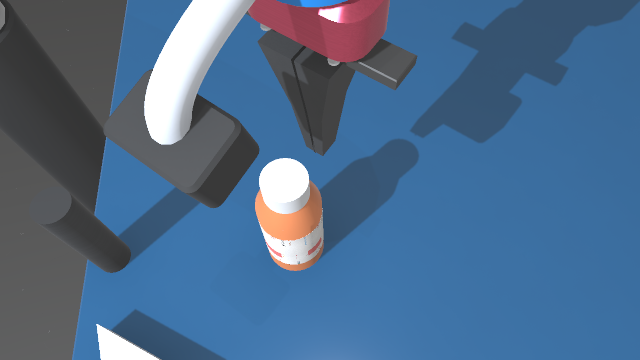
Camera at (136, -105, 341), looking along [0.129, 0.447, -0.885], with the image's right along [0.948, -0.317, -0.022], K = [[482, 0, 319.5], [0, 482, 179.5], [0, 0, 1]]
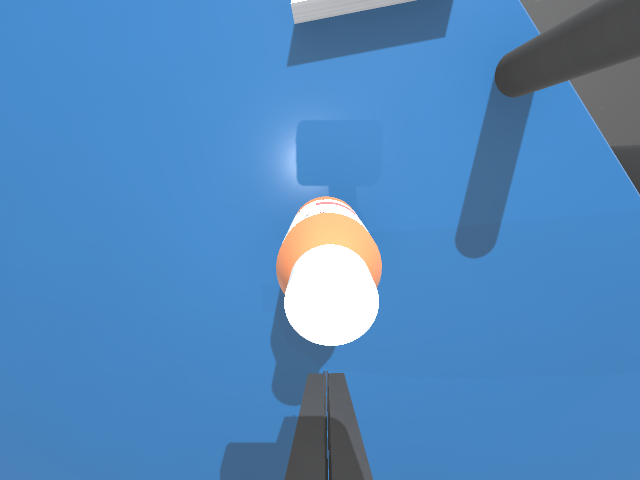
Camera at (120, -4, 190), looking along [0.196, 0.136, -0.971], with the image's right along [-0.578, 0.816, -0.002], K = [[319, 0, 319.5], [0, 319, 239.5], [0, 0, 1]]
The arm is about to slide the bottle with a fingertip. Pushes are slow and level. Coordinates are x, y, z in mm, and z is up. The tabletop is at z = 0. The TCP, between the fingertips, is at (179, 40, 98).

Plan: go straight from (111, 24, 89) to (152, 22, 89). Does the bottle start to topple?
Yes
